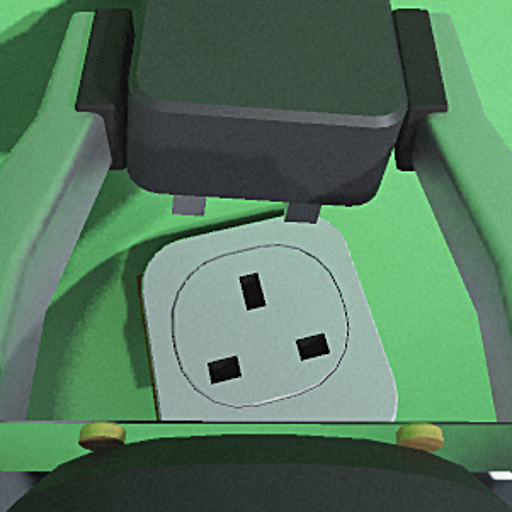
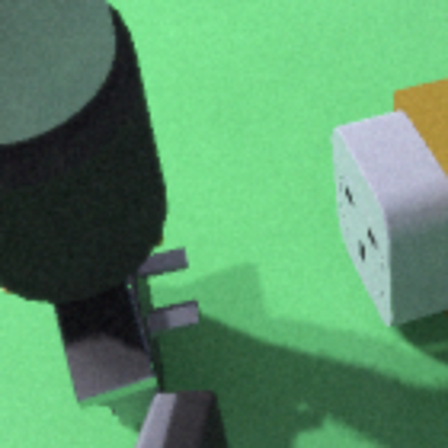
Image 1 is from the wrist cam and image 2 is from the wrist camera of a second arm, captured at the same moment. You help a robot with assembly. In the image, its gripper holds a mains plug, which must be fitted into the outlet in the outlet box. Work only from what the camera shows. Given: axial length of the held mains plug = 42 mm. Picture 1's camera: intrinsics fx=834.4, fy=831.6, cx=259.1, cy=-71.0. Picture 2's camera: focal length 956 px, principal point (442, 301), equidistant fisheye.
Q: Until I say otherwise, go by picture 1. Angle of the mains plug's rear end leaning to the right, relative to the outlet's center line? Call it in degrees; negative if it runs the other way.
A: 7

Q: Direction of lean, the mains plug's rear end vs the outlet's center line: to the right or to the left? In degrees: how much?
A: 7° right

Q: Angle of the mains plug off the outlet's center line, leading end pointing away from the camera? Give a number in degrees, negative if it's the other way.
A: -2

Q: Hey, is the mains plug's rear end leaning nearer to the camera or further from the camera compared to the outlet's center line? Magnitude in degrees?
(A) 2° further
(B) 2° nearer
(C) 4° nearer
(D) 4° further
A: A

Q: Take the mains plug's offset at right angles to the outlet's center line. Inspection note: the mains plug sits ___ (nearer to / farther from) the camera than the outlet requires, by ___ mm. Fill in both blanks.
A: Farther from, 3 mm

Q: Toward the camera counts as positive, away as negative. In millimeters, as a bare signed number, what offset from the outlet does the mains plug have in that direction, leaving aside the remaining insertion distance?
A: -3

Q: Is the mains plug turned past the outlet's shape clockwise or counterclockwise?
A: clockwise

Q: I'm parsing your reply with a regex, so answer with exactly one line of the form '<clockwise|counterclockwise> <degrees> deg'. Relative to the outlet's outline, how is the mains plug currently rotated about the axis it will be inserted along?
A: clockwise 14 deg
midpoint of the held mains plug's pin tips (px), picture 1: (245, 170)
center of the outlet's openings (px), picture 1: (259, 319)
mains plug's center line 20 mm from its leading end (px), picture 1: (256, 108)
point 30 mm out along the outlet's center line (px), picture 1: (259, 259)
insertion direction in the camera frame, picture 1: [0.00, 0.76, 0.65]
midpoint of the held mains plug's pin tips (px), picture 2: (196, 299)
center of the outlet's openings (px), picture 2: (361, 235)
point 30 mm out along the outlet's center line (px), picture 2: (278, 260)
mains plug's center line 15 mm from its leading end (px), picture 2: (153, 308)
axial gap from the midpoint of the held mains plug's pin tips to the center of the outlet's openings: 60 mm
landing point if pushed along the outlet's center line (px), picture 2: (364, 247)
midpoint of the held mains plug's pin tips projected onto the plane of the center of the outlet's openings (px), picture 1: (247, 306)
